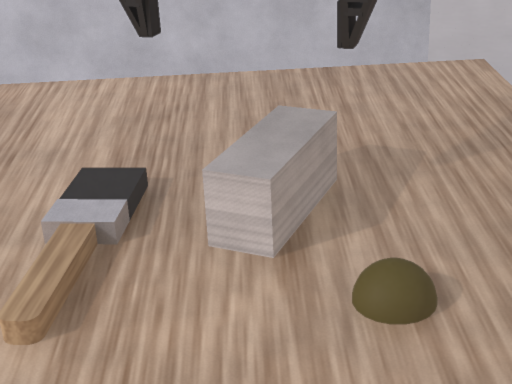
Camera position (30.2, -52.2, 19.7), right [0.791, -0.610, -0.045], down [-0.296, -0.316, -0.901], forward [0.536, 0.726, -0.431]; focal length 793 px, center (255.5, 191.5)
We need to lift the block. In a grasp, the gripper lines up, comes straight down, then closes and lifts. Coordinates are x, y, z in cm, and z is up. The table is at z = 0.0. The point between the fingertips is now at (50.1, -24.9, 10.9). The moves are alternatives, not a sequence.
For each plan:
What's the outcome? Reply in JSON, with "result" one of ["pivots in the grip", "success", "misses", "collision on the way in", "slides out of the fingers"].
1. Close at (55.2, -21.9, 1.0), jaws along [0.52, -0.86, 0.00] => {"result": "success"}
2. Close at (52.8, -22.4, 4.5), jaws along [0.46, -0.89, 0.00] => {"result": "misses"}
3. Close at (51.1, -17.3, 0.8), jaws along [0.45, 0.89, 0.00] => {"result": "collision on the way in"}
